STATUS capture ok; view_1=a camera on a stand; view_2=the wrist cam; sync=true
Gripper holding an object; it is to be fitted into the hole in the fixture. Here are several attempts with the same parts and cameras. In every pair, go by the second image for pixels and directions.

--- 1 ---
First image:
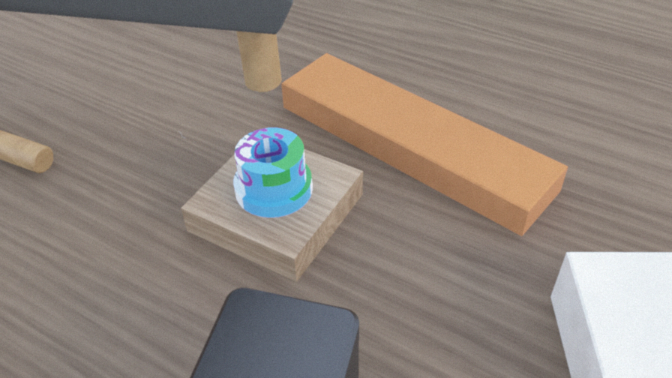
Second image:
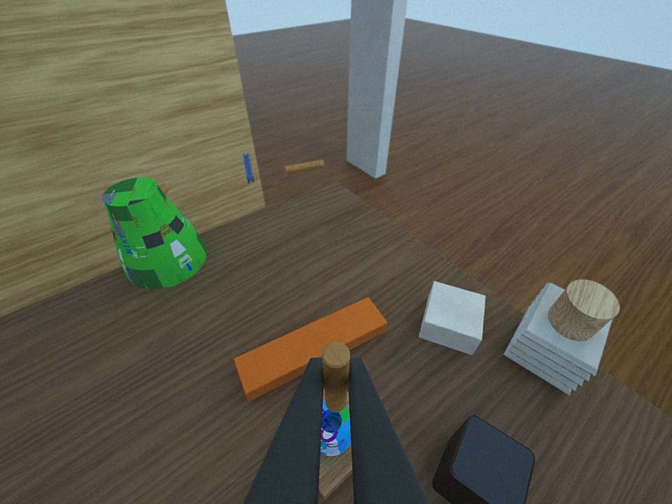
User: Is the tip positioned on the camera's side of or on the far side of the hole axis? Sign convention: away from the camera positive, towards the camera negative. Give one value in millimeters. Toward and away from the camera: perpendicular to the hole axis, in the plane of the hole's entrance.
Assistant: 0

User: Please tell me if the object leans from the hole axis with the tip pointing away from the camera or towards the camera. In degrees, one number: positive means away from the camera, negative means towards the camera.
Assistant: 1

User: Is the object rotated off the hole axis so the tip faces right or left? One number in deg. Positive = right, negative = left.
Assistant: 0
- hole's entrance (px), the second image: (330,420)
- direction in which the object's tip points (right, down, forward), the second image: [0.00, 0.69, 0.72]

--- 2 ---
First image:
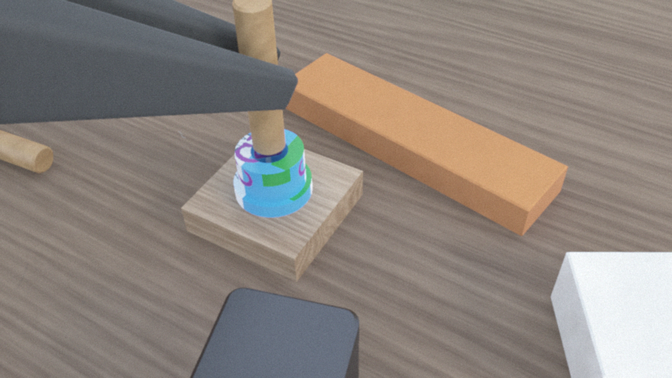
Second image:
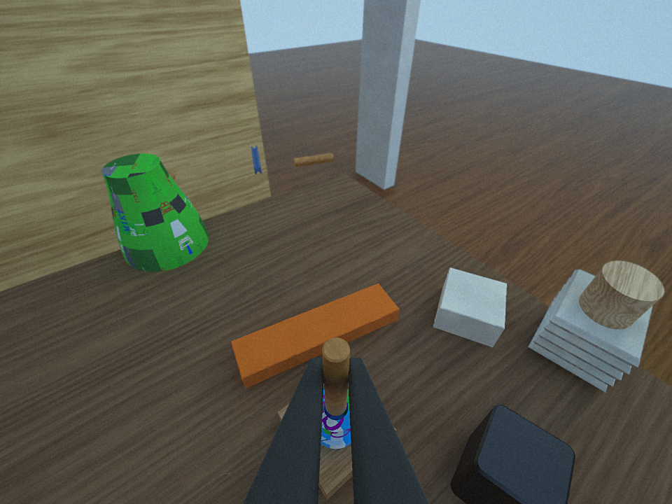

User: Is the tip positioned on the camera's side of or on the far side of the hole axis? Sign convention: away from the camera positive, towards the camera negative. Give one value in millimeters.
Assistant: 0

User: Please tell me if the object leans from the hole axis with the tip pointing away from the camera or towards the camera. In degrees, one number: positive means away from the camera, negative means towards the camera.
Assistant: 0

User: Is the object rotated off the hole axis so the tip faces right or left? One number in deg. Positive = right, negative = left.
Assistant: 0
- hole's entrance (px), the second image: (335,406)
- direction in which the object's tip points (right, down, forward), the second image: [0.00, 0.74, 0.67]

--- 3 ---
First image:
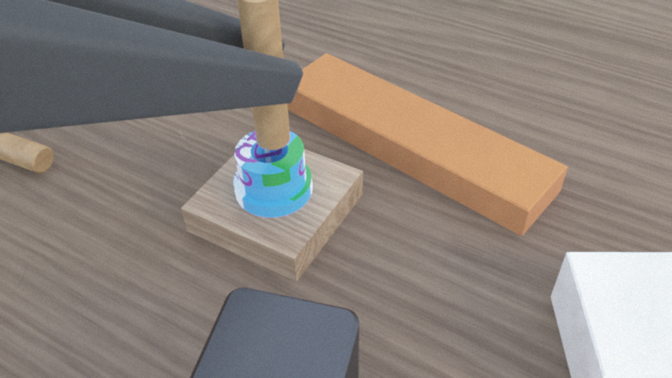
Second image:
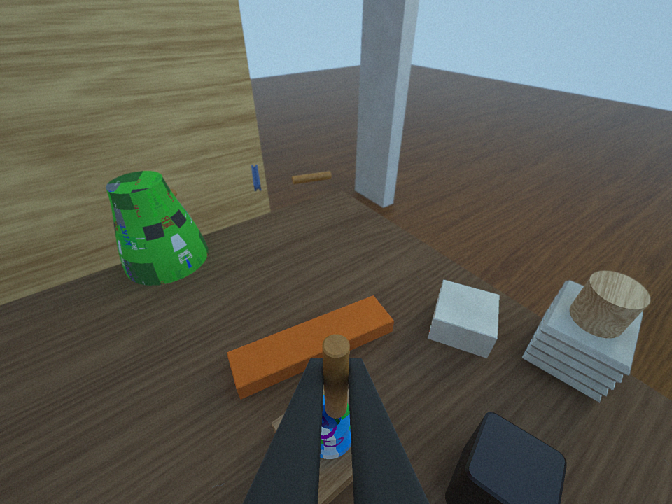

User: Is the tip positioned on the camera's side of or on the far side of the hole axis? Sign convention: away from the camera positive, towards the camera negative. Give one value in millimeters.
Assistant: 1

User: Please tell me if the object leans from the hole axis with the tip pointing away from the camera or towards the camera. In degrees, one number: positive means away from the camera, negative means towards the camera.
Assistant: 0

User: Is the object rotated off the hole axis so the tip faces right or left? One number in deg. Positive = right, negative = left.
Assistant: 0
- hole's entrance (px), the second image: (329,415)
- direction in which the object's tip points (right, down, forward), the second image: [0.00, 0.78, 0.63]

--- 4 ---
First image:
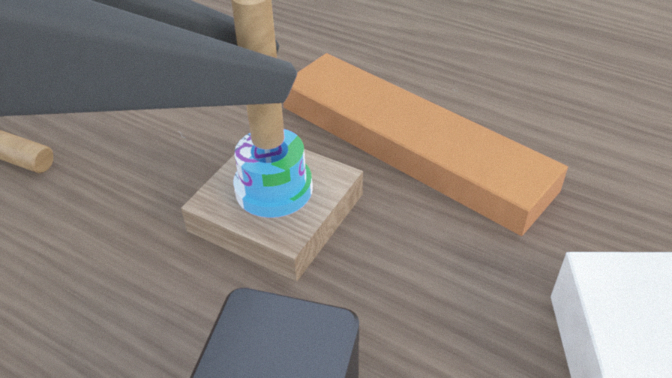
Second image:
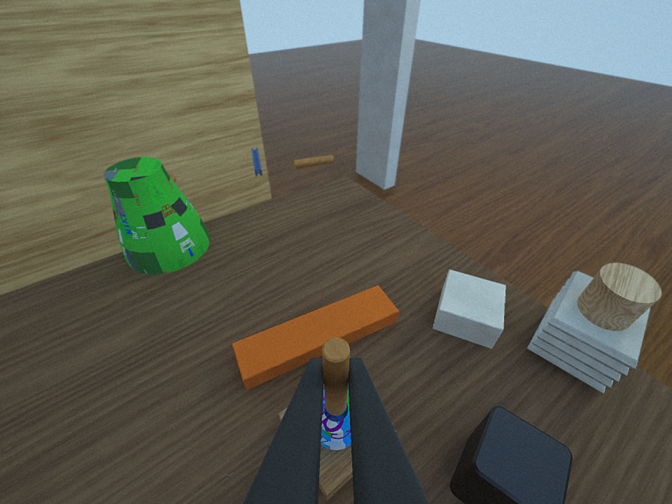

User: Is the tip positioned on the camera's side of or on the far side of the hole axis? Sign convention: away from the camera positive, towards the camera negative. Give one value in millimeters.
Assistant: 0

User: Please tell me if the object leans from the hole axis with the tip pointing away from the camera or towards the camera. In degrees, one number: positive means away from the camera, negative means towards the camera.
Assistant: 0

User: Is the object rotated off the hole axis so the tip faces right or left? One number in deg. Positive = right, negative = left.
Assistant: 0
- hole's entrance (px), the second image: (335,408)
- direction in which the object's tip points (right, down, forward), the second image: [0.00, 0.74, 0.67]

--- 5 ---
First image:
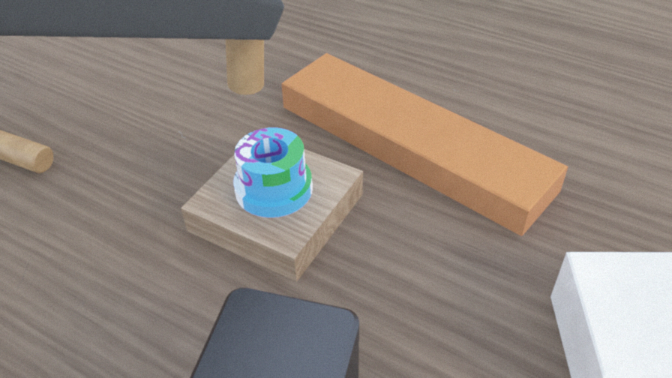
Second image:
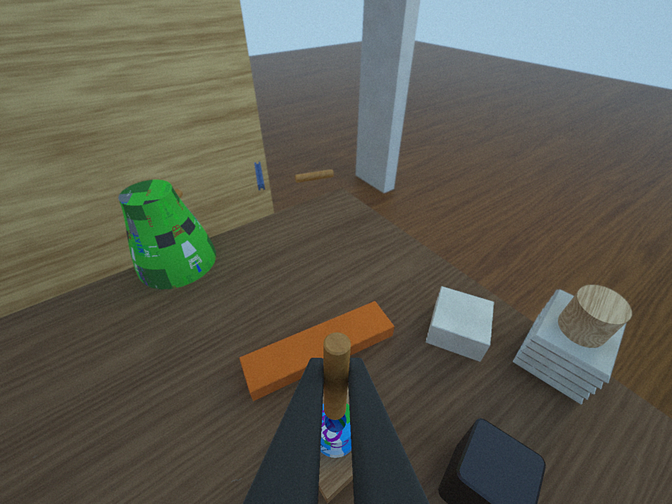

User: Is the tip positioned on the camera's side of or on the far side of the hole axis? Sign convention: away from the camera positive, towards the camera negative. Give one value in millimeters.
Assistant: -5

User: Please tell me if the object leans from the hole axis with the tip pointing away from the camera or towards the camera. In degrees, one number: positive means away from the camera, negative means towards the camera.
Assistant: -5

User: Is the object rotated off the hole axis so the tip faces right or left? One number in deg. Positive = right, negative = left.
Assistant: -1
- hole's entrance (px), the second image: (335,420)
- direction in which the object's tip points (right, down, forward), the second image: [-0.02, 0.80, 0.60]

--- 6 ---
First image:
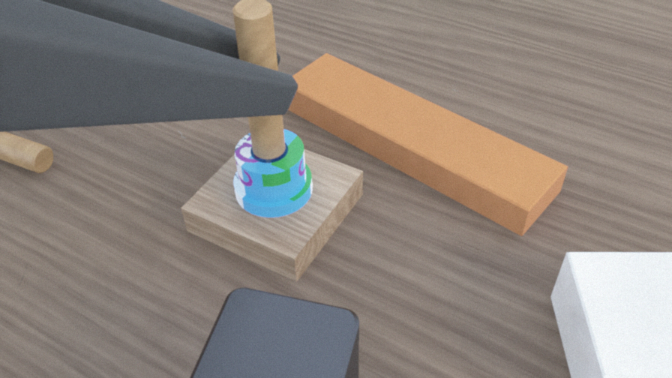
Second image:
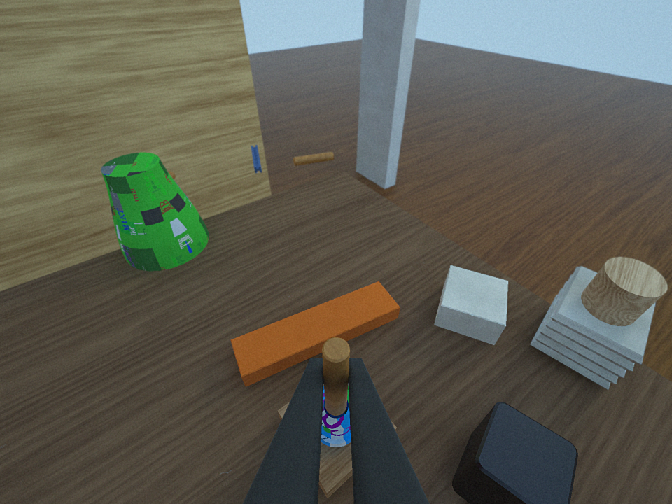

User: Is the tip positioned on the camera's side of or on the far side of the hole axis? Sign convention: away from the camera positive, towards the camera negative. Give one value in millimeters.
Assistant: 0

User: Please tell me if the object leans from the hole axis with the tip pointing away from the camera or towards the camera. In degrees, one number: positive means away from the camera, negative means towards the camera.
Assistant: 0

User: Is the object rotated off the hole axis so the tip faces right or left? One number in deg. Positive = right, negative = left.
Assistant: 0
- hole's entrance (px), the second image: (336,405)
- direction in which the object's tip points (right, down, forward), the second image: [0.00, 0.74, 0.67]
